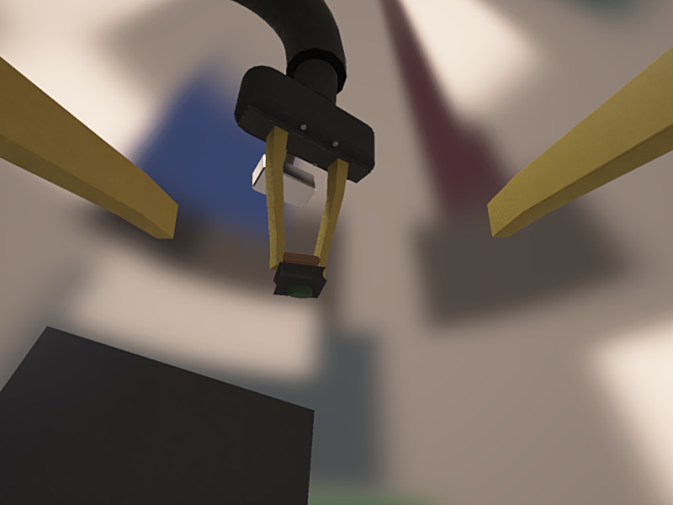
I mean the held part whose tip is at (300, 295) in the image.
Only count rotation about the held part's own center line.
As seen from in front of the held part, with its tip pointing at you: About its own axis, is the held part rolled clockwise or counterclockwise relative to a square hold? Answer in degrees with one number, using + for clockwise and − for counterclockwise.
-16
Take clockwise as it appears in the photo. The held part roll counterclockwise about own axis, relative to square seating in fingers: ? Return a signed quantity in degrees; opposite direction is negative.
16
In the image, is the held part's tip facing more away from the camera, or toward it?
toward
